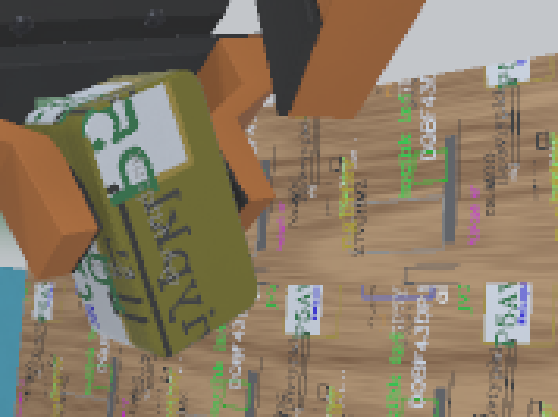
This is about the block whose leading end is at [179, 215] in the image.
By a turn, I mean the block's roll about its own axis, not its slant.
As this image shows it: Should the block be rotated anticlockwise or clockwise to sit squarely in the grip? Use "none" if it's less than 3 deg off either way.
clockwise
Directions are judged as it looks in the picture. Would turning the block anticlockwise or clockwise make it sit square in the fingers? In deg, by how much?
15 deg clockwise
